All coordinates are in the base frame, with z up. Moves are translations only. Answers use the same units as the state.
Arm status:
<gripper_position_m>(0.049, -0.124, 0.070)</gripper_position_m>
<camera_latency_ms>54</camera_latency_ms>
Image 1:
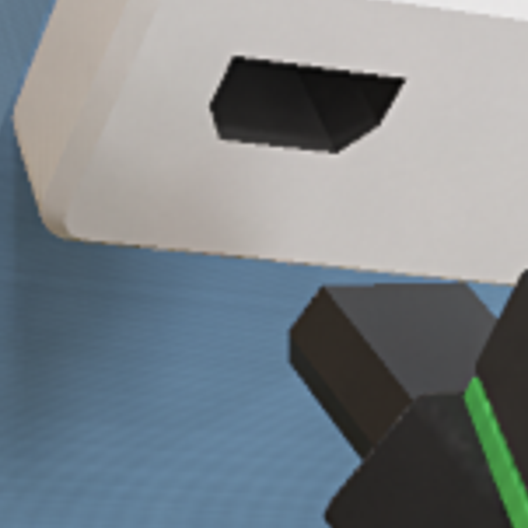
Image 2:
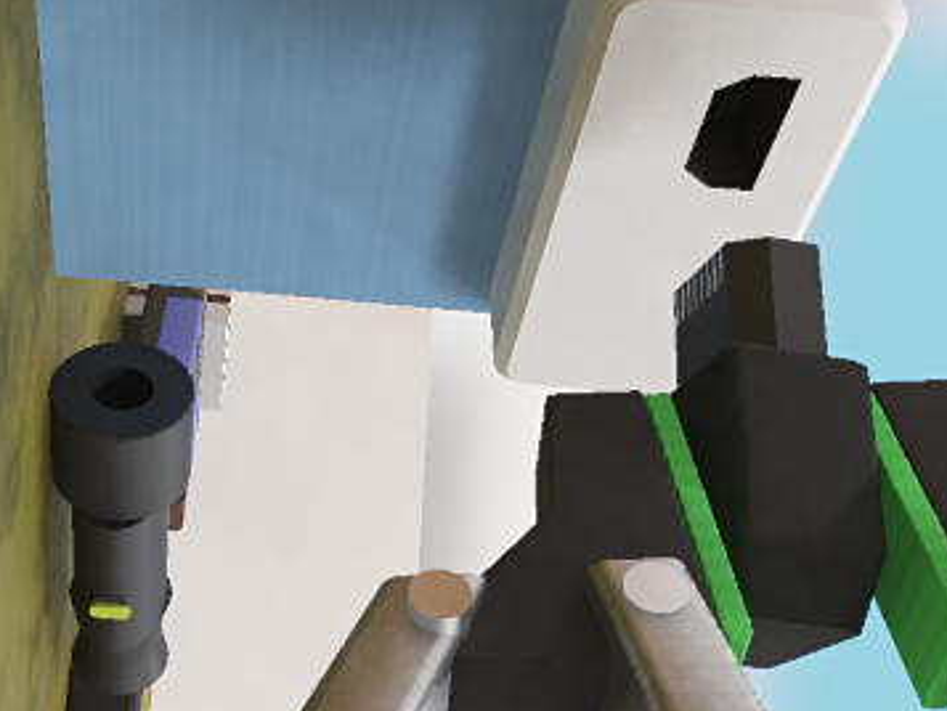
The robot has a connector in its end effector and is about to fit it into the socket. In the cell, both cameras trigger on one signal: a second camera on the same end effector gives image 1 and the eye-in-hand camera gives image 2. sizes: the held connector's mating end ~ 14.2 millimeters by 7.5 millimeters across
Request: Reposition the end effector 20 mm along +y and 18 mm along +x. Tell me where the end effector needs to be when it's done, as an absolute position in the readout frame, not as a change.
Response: (0.067, -0.104, 0.070)
